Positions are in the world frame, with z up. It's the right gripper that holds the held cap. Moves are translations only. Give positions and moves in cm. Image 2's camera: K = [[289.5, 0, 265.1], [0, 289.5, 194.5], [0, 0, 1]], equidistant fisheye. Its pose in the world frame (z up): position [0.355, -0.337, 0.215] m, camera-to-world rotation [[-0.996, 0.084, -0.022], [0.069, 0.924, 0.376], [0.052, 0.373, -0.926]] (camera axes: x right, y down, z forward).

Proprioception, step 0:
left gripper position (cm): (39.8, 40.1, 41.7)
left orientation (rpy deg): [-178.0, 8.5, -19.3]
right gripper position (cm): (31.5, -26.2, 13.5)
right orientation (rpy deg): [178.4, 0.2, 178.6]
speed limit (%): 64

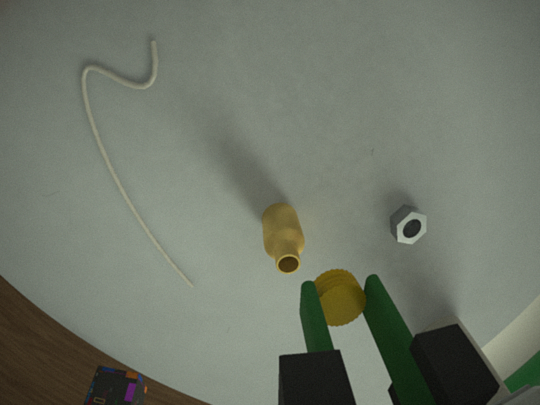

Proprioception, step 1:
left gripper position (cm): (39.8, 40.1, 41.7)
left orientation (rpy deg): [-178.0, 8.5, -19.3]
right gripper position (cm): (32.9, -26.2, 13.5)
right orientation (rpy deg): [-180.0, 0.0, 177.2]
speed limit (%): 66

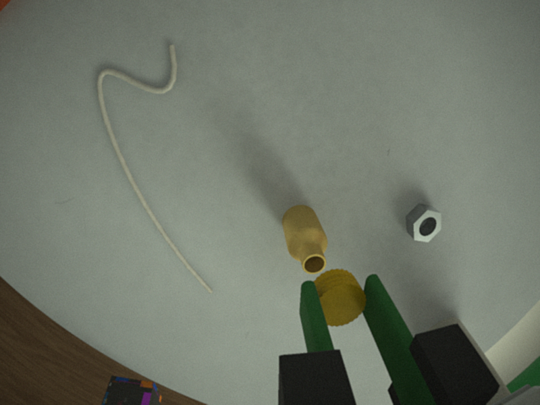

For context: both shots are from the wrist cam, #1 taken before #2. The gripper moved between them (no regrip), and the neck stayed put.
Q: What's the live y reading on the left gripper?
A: 40.1 cm

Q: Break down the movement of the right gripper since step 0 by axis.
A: (1.4, 0.0, 0.0)
